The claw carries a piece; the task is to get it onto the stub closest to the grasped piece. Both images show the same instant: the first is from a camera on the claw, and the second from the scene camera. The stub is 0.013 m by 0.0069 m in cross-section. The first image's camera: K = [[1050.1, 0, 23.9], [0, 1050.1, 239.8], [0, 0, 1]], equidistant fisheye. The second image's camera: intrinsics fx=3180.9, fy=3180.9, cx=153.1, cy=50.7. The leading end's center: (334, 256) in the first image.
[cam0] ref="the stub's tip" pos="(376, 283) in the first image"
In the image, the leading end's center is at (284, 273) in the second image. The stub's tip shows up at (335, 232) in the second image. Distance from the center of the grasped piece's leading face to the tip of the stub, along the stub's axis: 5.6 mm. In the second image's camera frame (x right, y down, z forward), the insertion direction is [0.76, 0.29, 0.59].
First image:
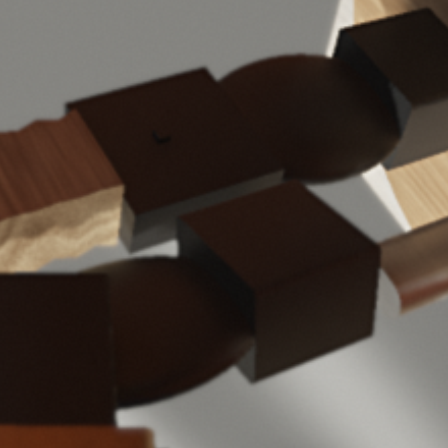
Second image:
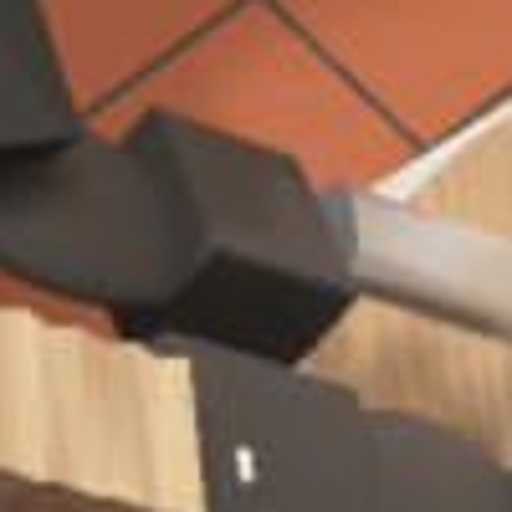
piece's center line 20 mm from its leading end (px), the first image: (221, 296)
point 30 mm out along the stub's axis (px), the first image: (209, 346)
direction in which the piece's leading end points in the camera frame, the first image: [0.93, -0.28, 0.24]
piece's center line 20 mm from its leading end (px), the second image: (147, 228)
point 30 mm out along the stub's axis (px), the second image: (132, 162)
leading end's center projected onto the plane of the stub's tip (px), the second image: (321, 285)
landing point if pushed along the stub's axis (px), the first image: (363, 245)

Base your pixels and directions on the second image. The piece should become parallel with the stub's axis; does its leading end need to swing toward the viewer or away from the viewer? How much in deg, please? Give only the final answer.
0°

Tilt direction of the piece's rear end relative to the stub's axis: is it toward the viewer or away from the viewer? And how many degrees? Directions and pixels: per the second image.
0°

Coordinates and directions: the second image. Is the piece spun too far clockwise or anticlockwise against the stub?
anticlockwise

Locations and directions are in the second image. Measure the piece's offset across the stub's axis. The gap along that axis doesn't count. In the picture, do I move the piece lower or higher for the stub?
Move it higher in the picture.

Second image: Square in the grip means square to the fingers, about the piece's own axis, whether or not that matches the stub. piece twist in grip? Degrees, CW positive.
-19°

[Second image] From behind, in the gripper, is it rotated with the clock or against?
against
